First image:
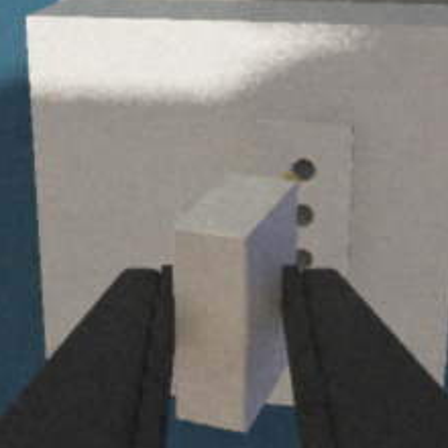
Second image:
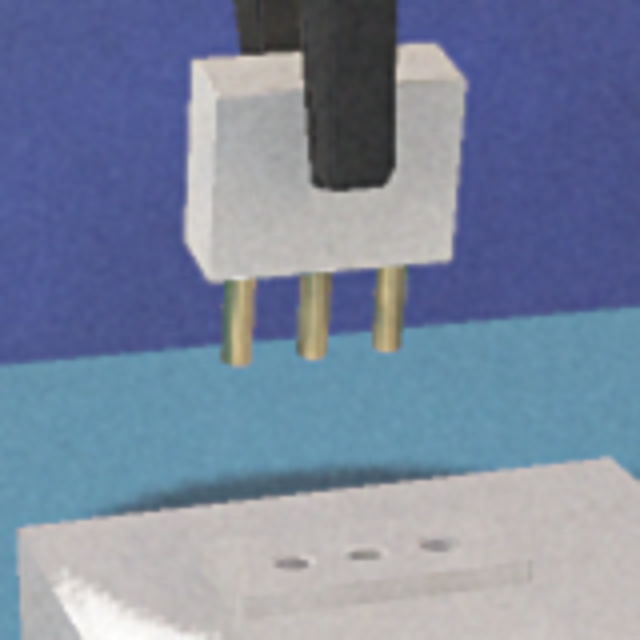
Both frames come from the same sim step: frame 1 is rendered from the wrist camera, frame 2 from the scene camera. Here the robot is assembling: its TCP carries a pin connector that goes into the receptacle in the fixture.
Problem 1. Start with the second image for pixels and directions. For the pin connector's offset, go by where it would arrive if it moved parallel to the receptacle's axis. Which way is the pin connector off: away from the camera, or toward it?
toward
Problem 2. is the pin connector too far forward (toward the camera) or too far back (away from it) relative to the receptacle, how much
too far forward, 1.9 mm
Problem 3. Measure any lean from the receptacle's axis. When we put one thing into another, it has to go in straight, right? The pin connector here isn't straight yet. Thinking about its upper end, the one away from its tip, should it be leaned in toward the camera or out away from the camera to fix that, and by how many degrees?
Out away from the camera, 11 degrees.
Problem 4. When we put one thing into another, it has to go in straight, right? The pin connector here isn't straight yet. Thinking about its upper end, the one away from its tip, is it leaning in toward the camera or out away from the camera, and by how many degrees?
In toward the camera, 11 degrees.
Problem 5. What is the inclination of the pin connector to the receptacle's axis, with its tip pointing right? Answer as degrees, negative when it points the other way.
-4
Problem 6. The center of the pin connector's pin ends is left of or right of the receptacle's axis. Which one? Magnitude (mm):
left, 5.3 mm
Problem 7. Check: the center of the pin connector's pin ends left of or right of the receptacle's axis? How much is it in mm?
left, 5.3 mm
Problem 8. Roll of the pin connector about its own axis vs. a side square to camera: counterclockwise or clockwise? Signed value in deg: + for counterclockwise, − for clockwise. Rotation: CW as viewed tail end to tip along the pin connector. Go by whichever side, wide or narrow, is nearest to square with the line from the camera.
18
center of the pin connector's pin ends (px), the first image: (288, 234)
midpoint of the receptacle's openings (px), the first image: (302, 216)
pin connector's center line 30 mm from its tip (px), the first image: (213, 327)
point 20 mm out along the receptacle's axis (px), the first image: (290, 263)
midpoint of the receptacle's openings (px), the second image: (365, 551)
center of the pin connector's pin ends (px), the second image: (311, 352)
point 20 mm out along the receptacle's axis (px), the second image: (363, 370)
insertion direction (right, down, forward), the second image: [0.03, 0.95, 0.32]
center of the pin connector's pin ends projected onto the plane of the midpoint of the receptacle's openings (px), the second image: (314, 559)
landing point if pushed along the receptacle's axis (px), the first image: (301, 184)
